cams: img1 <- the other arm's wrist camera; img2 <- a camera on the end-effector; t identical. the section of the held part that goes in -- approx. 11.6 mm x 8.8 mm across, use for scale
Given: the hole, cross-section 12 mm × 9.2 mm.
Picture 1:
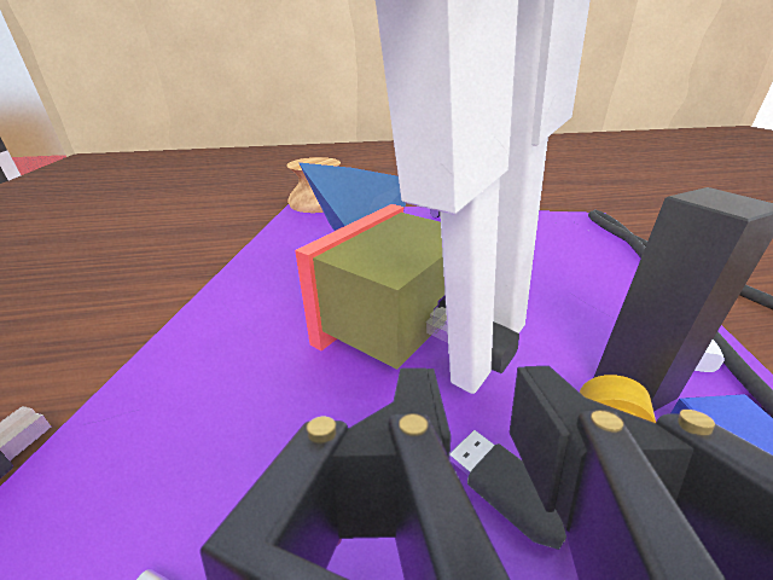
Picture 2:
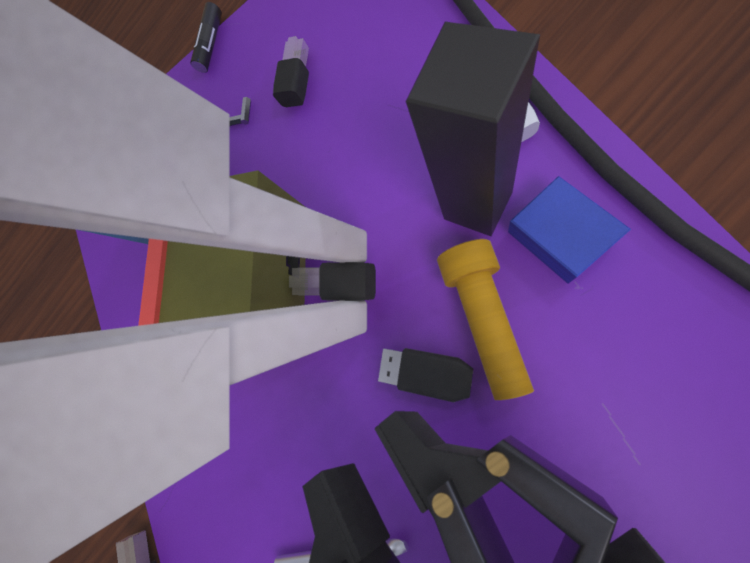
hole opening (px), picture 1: (441, 309)
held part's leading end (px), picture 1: (433, 319)
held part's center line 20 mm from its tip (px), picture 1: (474, 337)
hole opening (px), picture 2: (294, 261)
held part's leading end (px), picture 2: (295, 281)
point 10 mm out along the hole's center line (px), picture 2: (314, 259)
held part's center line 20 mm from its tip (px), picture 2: (336, 281)
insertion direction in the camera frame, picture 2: [-0.95, 0.07, 0.30]
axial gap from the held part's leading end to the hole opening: 2 mm
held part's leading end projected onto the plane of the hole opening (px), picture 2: (292, 281)
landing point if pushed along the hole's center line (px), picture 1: (430, 318)
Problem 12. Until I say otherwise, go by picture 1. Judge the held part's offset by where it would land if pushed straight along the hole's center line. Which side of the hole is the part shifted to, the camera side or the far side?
The camera side, 8 mm.
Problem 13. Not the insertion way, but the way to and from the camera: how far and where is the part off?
8 mm too close to the camera
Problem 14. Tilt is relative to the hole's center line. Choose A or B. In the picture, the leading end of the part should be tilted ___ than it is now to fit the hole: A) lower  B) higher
A
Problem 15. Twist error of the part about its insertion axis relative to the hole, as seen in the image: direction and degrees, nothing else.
counterclockwise 10.3°
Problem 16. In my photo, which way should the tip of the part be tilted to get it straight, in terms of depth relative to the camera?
Toward the camera
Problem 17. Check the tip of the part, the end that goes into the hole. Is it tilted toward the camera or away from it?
Away from it
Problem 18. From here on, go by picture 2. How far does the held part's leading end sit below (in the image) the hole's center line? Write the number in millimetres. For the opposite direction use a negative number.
+9
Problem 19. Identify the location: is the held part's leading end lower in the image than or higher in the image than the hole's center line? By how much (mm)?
9 mm lower
